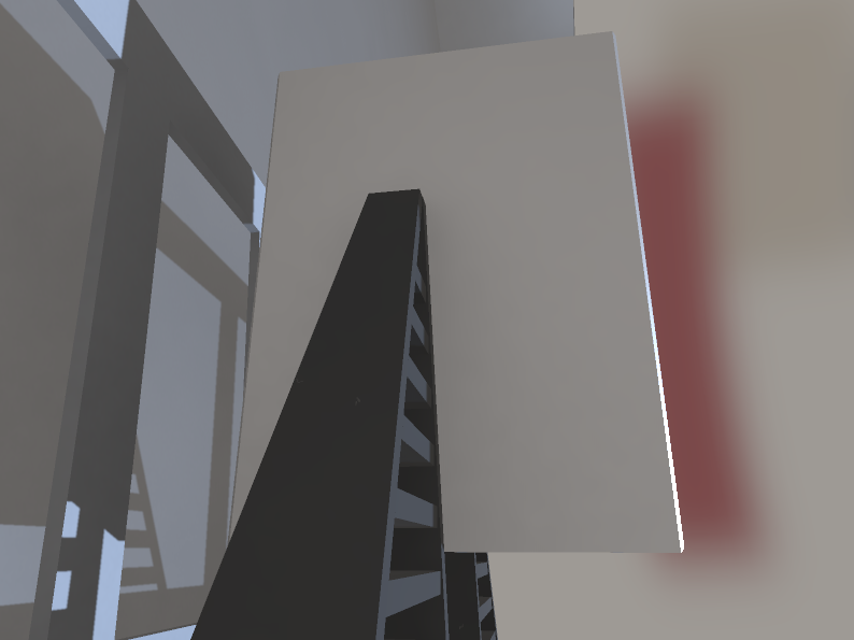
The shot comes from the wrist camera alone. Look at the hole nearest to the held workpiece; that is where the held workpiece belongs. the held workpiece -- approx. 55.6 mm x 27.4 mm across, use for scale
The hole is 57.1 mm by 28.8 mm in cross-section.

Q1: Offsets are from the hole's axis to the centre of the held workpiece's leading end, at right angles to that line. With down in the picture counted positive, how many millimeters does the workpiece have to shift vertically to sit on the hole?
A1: 5.9 mm
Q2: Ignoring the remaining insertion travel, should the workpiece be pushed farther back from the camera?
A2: No.
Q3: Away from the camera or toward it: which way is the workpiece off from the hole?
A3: away
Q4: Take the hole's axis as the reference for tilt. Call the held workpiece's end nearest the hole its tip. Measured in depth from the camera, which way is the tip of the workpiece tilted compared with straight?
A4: Away from the camera
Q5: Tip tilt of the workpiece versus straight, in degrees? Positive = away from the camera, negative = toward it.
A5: +2.9°
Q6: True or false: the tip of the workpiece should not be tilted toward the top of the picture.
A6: True
